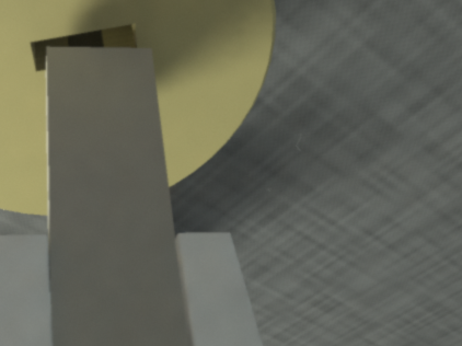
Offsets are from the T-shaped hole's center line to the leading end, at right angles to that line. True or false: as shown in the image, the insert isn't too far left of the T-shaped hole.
True
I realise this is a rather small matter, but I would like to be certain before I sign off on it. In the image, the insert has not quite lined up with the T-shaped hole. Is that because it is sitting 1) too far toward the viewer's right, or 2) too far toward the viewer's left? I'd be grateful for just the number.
1
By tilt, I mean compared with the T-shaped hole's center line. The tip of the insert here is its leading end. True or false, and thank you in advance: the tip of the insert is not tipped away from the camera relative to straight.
True
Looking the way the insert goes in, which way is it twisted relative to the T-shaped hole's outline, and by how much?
Clockwise, 11°
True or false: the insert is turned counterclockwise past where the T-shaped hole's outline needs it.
False
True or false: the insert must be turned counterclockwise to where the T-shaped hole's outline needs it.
True
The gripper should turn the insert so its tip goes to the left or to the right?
So the tip goes to the left.
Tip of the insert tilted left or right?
Right
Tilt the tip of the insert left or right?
Left
